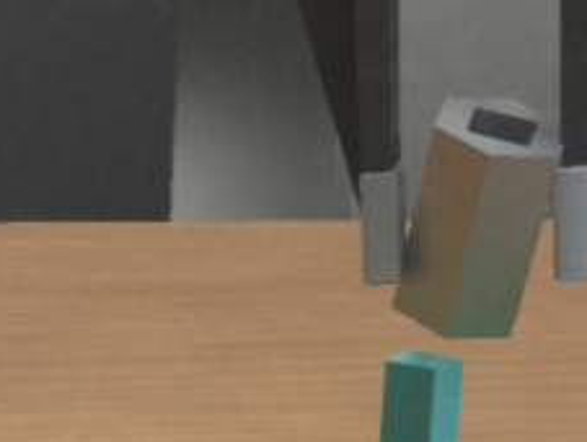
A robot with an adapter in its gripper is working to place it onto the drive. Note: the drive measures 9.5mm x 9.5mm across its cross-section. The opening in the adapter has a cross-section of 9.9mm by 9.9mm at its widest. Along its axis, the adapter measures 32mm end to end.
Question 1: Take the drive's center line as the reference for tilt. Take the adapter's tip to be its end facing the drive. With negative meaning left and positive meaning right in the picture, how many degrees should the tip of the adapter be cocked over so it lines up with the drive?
8.3°
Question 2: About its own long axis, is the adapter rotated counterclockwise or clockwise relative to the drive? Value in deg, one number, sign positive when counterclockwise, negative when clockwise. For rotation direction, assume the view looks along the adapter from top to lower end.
+21.9
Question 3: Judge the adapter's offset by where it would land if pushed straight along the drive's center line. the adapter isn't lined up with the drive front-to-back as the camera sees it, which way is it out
back, away from the camera
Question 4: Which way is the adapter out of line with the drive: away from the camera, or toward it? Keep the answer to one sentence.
It is out of line away from the camera.
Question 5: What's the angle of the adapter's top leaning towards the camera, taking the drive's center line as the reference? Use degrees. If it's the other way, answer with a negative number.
+16.8
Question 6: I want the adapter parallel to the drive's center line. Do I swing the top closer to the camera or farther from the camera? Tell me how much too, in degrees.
16.8° farther
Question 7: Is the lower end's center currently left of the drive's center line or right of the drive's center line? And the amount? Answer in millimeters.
4 mm right
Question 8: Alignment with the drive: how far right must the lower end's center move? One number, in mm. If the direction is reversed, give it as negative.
-4
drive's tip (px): (424, 359)
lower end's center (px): (456, 308)
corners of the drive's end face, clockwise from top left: (383, 359), (413, 349), (465, 359), (436, 369)
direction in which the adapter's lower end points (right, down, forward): [-0.14, 0.80, 0.59]
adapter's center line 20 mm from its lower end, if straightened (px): (466, 183)
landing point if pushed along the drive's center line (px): (452, 351)
